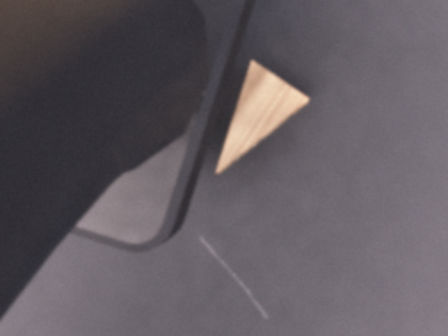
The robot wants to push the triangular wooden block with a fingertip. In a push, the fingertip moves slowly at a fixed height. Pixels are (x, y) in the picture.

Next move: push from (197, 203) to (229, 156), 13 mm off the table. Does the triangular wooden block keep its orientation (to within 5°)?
Yes.
